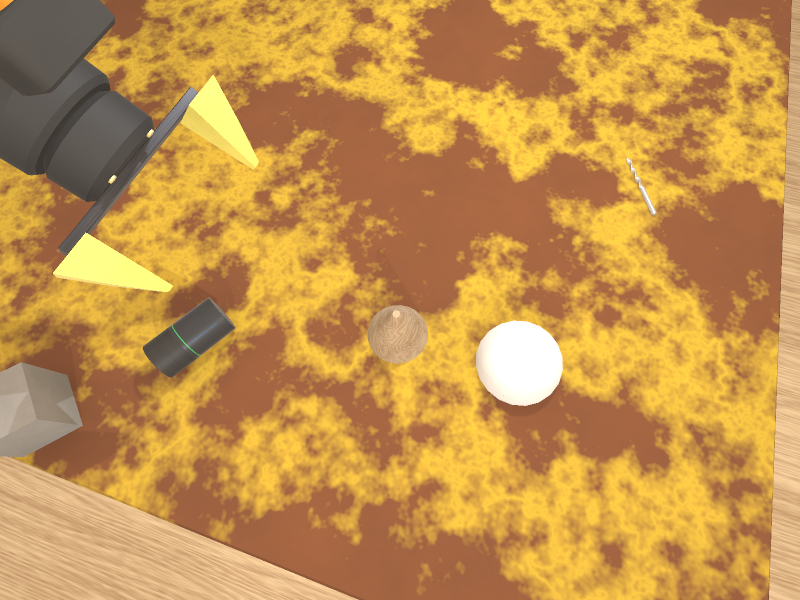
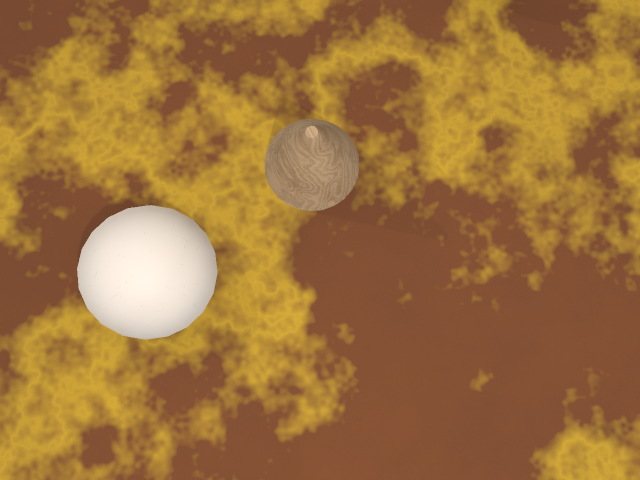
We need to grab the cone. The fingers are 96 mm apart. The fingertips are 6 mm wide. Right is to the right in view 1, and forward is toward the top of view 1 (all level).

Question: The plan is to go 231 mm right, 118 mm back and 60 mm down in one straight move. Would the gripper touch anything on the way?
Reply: No.
